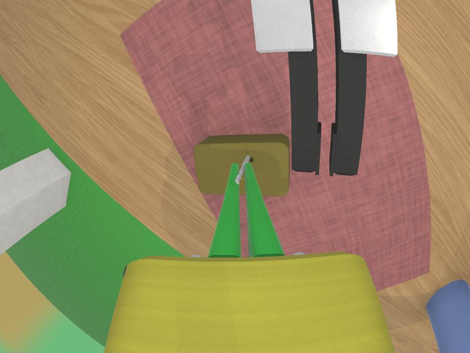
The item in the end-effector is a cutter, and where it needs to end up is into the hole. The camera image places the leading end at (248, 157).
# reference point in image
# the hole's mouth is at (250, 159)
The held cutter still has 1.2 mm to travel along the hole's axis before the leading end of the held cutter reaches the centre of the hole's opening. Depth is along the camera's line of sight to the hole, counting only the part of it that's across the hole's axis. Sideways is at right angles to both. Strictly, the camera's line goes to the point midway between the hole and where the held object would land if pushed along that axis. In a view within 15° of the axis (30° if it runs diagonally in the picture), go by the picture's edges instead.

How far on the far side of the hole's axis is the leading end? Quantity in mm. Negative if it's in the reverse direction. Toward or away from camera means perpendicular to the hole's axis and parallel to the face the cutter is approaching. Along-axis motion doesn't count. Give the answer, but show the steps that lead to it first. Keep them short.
Leading end at (248, 157), hole at (250, 159)
Gap along the axis ≈ 1.2 mm
Pushed straight in, it lands at (248, 156)
Its miss has a component of 1.6 px towards the camera
Scale that way ≈ 1.2 px/mm
Offset = 1.6 / 1.2 = 1.3 mm
=> -1.3

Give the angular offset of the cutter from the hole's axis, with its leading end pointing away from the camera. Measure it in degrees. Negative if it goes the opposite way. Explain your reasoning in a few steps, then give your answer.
Leading end at (248, 157)
50 mm back along its center line: (238, 178)
If it were straight, that would be at (231, 184)
The difference has a component of 8.3 px towards the camera
At about 1.54 px/mm, that's 8.3 / 1.54 = 5.4 mm
Its back end leans asin(5.4 / 50) = 6° that way, so its leading end points away from the camera
=> 6

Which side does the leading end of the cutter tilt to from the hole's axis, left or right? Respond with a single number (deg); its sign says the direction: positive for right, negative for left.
-2

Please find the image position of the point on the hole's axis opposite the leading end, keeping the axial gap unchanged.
(250, 160)
